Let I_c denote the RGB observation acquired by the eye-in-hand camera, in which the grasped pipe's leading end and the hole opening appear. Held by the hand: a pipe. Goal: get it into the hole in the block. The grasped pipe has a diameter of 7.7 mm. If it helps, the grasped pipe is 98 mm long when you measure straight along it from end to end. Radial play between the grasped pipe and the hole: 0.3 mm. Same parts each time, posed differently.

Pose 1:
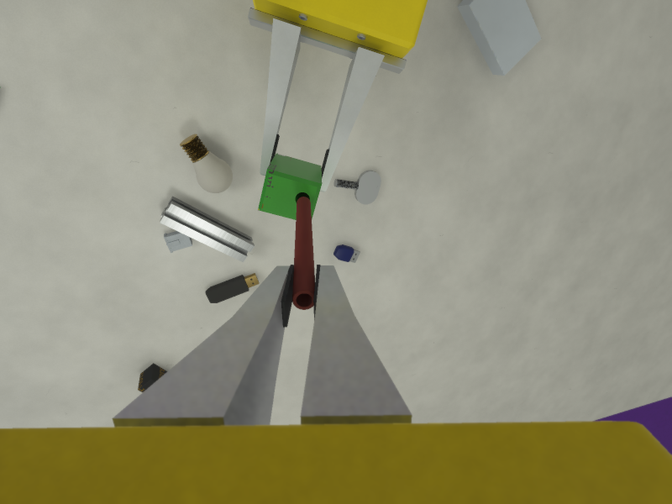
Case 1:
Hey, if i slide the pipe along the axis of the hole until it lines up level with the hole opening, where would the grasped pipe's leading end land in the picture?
(303, 201)

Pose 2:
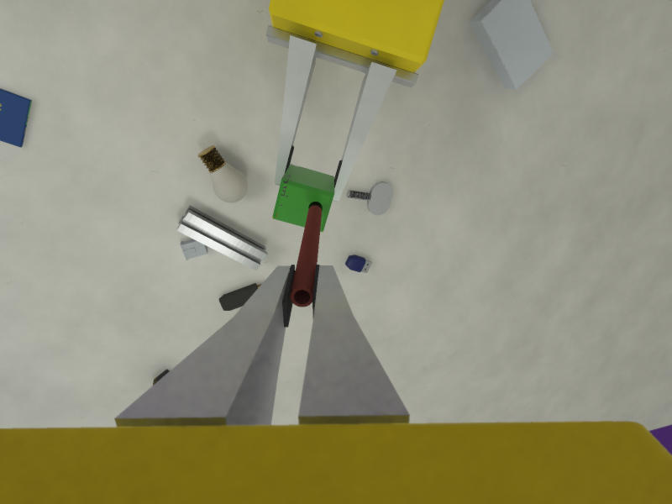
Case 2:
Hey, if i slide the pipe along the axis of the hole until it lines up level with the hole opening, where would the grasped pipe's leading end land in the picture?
(315, 208)

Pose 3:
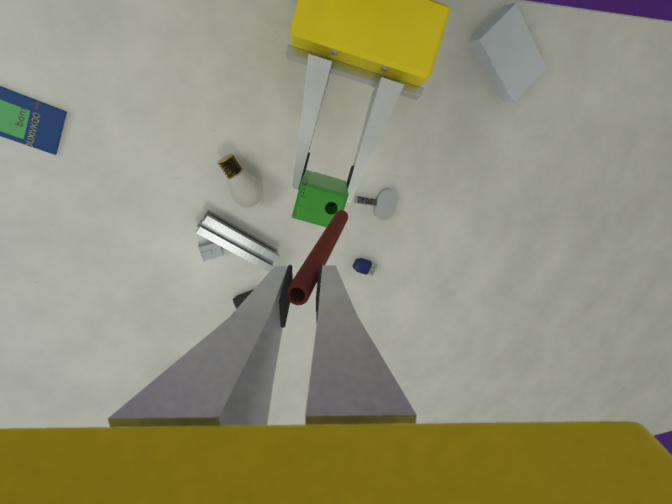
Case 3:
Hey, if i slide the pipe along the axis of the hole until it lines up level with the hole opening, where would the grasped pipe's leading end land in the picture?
(340, 204)
